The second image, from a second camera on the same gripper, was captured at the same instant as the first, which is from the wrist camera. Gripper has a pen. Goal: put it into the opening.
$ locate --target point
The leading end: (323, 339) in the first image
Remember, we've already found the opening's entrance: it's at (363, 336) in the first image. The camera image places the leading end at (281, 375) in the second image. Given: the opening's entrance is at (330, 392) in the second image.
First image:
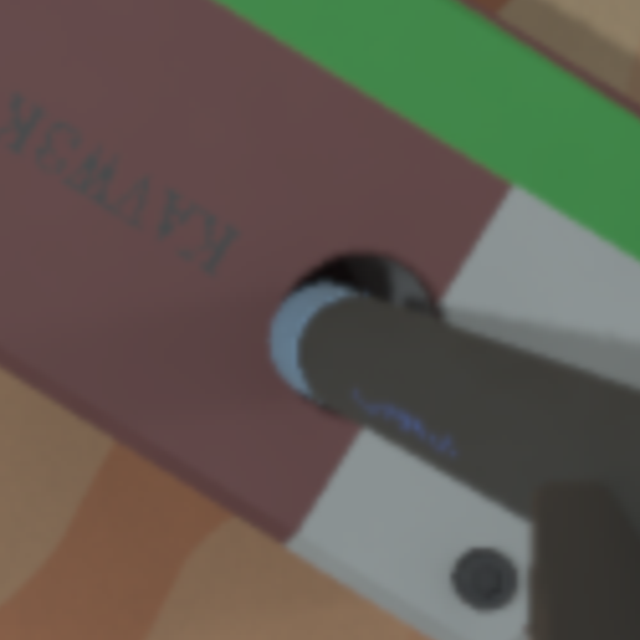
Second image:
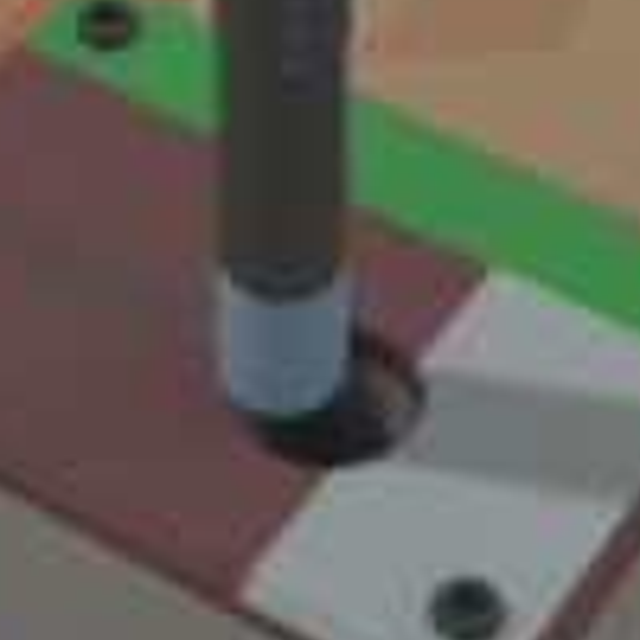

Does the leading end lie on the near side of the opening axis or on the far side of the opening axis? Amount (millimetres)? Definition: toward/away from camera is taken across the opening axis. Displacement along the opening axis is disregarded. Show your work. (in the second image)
Leading end at (281, 375), opening at (330, 392)
Gap along the axis ≈ 1.7 mm
Pushed straight in, it lands at (281, 393)
Its miss has a component of 1.1 px to the near side
Scale that way ≈ 12.61 px/mm
Offset = 1.1 / 12.61 = 0.1 mm
=> near side, 0.1 mm

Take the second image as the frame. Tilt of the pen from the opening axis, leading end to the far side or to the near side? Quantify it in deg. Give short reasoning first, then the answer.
Leading end at (281, 375)
20 mm back along its center line: (281, 156)
If it were straight, that would be at (281, 156)
The difference has a component of 0.0 px to the near side
At about 12.73 px/mm, that's 0.0 / 12.73 = 0.0 mm
Its back end leans asin(0.0 / 20) = 0° that way
=> 0°
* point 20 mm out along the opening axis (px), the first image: (426, 362)
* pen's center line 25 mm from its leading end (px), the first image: (400, 374)
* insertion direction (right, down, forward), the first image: [0.02, 0.03, 1.00]
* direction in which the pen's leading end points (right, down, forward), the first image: [0.02, 0.03, 1.00]
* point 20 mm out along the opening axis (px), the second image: (334, 175)
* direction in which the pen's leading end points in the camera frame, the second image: [0.00, 0.71, 0.70]
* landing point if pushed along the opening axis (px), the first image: (318, 337)

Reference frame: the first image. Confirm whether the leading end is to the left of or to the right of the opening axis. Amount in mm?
left, 3.1 mm

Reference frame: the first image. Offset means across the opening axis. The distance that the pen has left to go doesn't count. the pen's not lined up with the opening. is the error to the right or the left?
to the left
